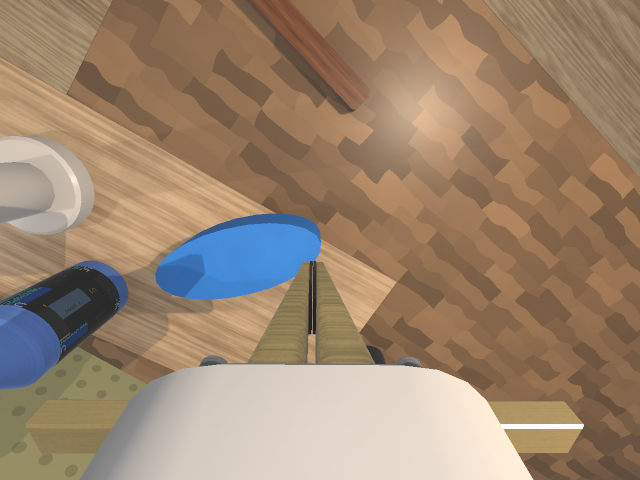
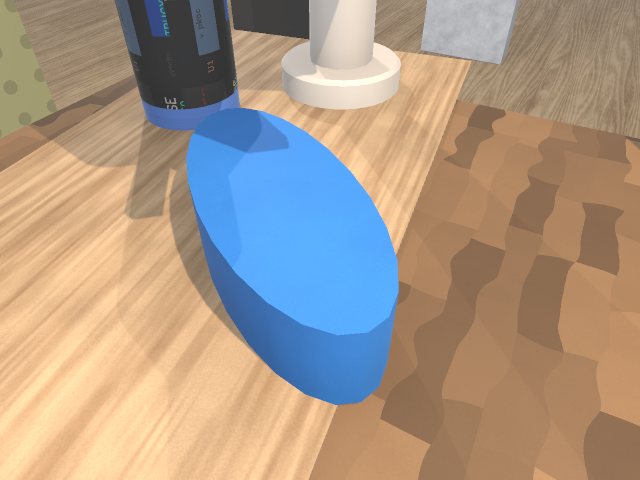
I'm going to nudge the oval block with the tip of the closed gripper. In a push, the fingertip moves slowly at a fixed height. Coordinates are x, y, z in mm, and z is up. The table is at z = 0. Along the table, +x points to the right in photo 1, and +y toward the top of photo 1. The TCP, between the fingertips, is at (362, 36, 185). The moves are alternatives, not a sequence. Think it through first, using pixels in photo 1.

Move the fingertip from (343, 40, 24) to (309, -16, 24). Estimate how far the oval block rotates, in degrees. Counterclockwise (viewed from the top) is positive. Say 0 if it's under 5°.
Center of mass: (242, 255)
Path: (293, 198) to (259, 255)
Looking along the push, its line passes 15 mm left of the center of mass.
Pushing on the left turns it clockwise.
Answer: -18

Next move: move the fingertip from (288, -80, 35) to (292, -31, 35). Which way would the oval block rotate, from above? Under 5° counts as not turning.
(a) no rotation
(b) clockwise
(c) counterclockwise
Center of mass: (242, 255)
Path: (241, 319) to (240, 274)
Looking along the push, its line passes 2 mm right of the center of mass.
That leaves almost no lever to turn it.
Answer: a

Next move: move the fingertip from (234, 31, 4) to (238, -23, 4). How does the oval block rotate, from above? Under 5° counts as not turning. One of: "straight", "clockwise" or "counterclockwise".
Center of mass: (242, 255)
Path: (184, 204) to (195, 255)
Looking along the push, its line passes 53 mm right of the center of mass.
Pushing on the right turns it counterclockwise.
Answer: counterclockwise

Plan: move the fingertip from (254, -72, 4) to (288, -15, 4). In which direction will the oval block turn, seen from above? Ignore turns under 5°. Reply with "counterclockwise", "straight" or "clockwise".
Center of mass: (242, 255)
Path: (215, 297) to (243, 248)
Looking along the push, its line passes 3 mm left of the center of mass.
The fingertip meets that side 36° from head-on, so it slides along it, and the force ends up left of the center of mass.
That turns it clockwise.
Answer: clockwise
